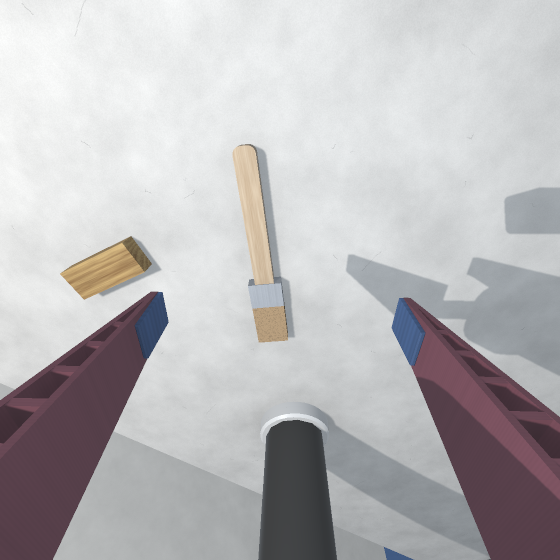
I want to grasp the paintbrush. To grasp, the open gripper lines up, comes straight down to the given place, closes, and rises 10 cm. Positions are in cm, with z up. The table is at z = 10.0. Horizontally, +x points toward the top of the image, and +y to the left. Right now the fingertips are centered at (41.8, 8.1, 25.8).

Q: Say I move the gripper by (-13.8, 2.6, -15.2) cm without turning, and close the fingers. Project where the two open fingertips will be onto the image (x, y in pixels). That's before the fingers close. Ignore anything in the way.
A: (216, 332) and (299, 334)

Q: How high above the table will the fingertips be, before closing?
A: 0.6 cm

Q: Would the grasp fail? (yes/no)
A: no
